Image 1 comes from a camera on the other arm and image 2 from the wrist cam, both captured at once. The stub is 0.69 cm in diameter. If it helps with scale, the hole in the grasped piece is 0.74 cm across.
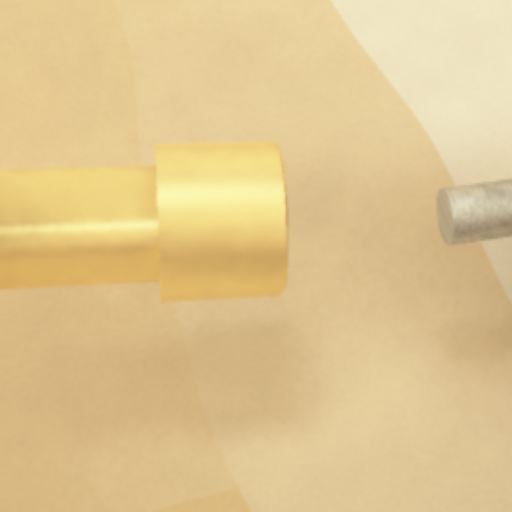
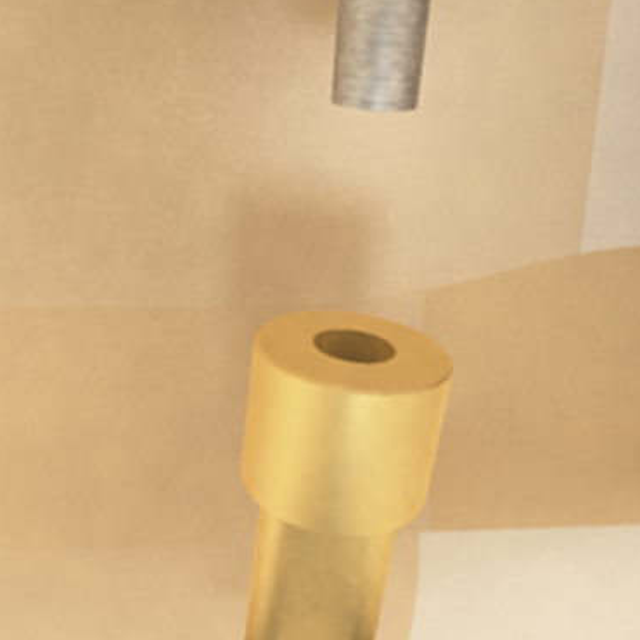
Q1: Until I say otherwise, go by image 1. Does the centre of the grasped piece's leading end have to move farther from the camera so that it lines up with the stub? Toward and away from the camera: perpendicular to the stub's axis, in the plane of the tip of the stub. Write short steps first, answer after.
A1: Image 1: leading end at (278, 218), stub at (444, 217)
Image 2: leading end at (354, 345), stub at (374, 104)
Let g be the gap along the axis, d the offset away from image 1's camera, and s the offset downward in image 1
s ≈ -2.5 mm
In image 1 it looks 18.7 mm out along the axis: 0.96 g + 0.27 d = 18.7
In image 2 it looks 0.3 mm across the axis (right is positive): -0.79 d + 0.61 s = 0.3
Solving: g = 20.1 mm, d = -2.3 mm
Answer: Yes

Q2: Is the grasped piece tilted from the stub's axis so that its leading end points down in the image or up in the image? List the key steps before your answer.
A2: Leading end at (278, 218)
20 mm back along its center line: (96, 225)
If it were straight, that would be at (98, 243)
The difference has a component of 18.1 px up in the image
At about 9.11 px/mm, that's 18.1 / 9.11 = 2.0 mm
Its tail end leans asin(2.0 / 20) = 6° that way, so its leading end points down in the image
Answer: Down
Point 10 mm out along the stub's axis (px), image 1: (364, 228)
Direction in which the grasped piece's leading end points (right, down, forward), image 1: [0.98, -0.04, 0.22]
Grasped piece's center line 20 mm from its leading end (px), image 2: (324, 531)
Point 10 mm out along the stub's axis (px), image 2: (362, 223)
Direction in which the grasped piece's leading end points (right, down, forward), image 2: [0.12, -0.93, -0.35]
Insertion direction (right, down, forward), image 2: [0.06, -0.91, -0.42]
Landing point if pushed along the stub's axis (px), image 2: (377, 111)
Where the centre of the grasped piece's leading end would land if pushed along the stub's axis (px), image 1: (447, 195)

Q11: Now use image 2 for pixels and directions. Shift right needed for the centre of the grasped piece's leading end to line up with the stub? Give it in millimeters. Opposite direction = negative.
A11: -0.3

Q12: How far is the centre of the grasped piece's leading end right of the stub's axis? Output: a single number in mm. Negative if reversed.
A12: 0.3

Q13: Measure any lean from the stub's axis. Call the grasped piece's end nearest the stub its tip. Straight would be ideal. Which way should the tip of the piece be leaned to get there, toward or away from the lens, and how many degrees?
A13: Toward the lens, 5°
